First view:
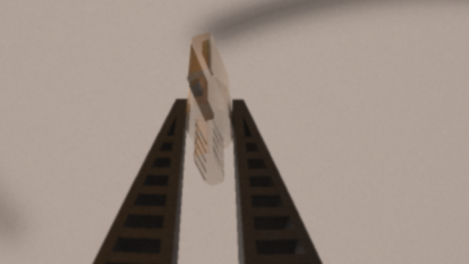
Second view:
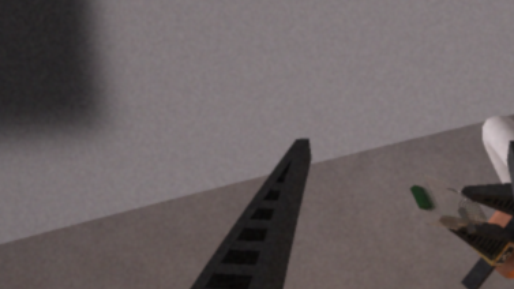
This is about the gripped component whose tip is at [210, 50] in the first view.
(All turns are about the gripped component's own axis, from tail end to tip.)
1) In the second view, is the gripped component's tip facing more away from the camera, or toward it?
toward
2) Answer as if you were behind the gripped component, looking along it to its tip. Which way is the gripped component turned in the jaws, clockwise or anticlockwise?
anticlockwise
